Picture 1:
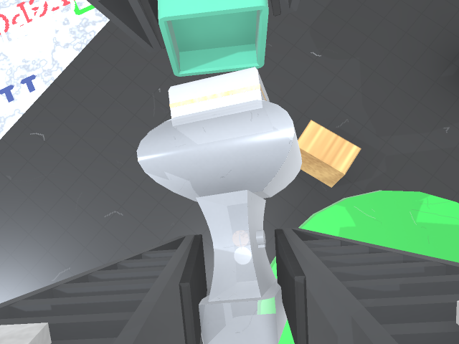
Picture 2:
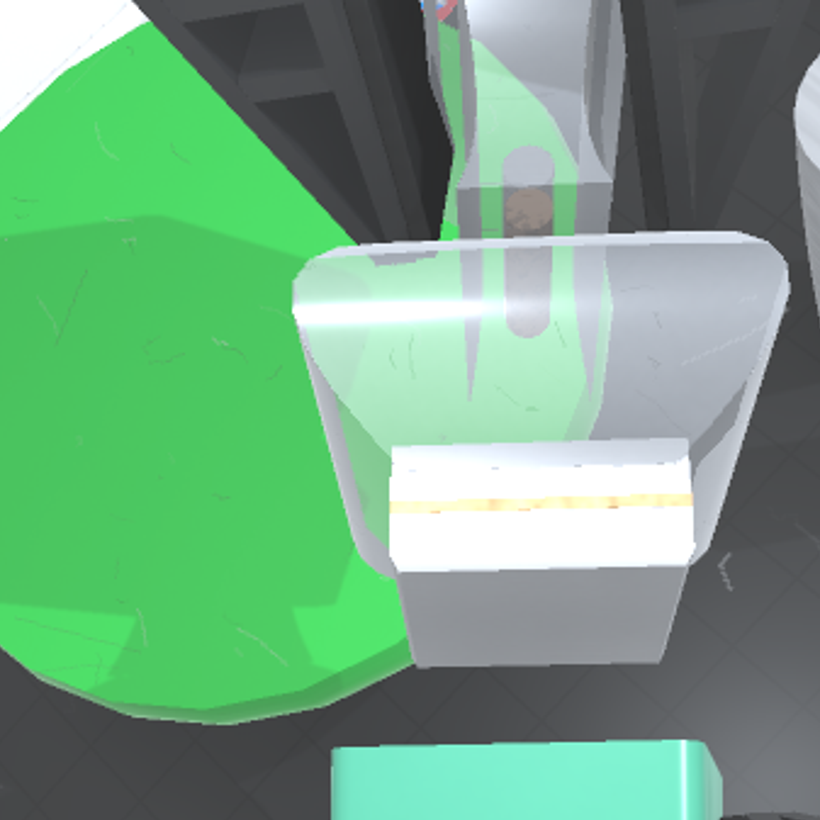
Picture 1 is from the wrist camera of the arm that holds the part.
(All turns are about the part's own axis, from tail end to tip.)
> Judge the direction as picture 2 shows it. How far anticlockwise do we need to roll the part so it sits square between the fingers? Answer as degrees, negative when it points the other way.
11
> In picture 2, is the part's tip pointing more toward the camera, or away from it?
toward
